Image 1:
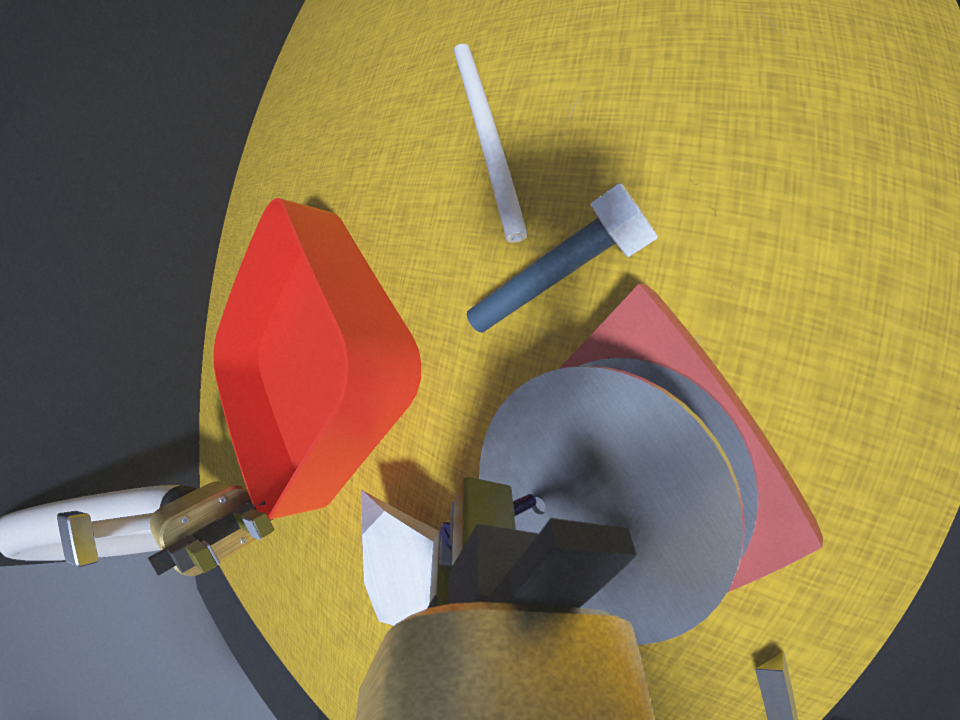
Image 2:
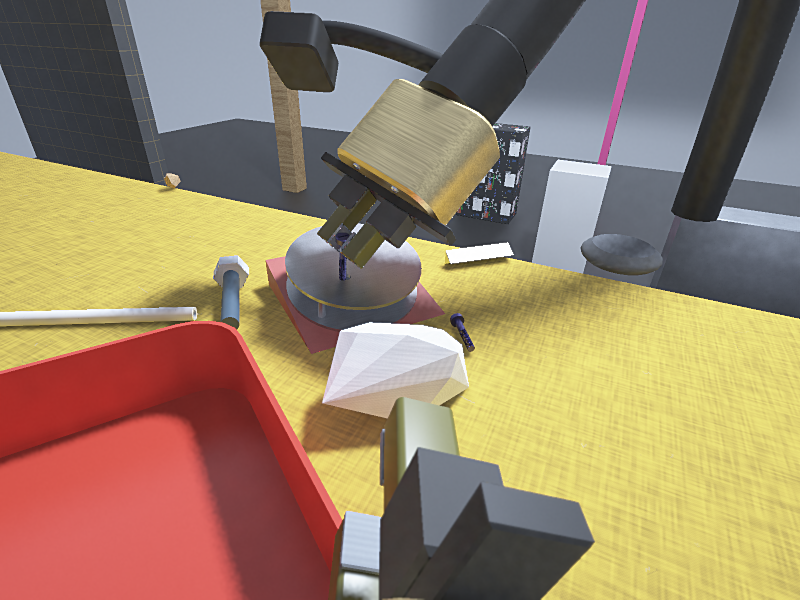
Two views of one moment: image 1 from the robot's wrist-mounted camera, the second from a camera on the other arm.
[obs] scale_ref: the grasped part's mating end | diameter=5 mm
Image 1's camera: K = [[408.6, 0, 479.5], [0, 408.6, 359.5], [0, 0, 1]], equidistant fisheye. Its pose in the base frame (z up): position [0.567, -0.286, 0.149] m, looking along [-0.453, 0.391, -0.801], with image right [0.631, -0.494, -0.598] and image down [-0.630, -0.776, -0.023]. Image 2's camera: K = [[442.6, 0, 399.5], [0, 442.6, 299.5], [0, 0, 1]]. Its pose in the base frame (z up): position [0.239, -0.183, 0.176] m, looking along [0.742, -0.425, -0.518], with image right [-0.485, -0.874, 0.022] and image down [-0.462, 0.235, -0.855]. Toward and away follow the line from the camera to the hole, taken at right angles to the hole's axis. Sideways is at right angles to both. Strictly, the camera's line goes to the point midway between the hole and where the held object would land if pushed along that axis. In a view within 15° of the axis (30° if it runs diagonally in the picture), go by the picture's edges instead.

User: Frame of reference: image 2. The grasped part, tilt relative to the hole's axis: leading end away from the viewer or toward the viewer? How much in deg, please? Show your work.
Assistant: If it were straight, the grasped part would be seen about 50° from end-on
It's seen about 49° from end-on
Its rear end leans 50 - 49 = 1° toward the viewer, so its leading end points away from the viewer
=> away, 1°
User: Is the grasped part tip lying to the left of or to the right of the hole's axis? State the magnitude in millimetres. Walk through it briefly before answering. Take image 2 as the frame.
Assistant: Leading end at (342, 278), hole at (346, 276)
Gap along the axis ≈ 0.2 mm
Pushed straight in, it lands at (342, 278)
Its miss has a component of 3.2 px to the left
Scale that way ≈ 1.48 px/mm
Offset = 3.2 / 1.48 = 2.2 mm
=> left, 2.2 mm
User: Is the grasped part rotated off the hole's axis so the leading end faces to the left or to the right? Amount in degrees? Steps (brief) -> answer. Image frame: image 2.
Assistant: Leading end at (342, 278)
30 mm back along its center line: (343, 242)
If it were straight, that would be at (344, 242)
The difference has a component of 1.5 px to the left
At about 1.59 px/mm, that's 1.5 / 1.59 = 0.9 mm
Its rear end leans asin(0.9 / 30) = 2° that way, so its leading end points to the right
=> right, 2°
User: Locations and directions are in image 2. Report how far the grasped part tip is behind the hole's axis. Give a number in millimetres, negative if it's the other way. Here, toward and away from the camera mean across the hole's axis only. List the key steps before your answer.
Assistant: Image 2: leading end at (342, 278), hole at (346, 276)
Image 1: leading end at (531, 500), hole at (538, 505)
Let g be the gap along the axis, d the offset away from image 2's camera, and s the offset to the right in image 2
s ≈ -2.2 mm
In image 2 it looks -1.2 mm out along the axis: 0.77 g + 0.64 d = -1.2
In image 1 it looks 1.0 mm out along the axis: 0.72 g - 0.64 d + 0.27 s = 1.0
Solving: g = 0.3 mm, d = -2.2 mm
=> -2.2
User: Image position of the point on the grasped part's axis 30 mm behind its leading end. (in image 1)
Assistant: (463, 531)
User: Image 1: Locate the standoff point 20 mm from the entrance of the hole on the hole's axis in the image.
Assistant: (496, 529)
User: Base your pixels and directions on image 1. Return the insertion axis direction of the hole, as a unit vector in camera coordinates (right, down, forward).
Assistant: [0.72, -0.11, 0.68]
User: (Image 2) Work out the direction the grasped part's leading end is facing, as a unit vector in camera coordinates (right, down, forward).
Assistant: [-0.10, 0.72, 0.69]
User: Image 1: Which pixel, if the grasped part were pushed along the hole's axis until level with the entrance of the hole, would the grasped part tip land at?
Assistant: (531, 500)
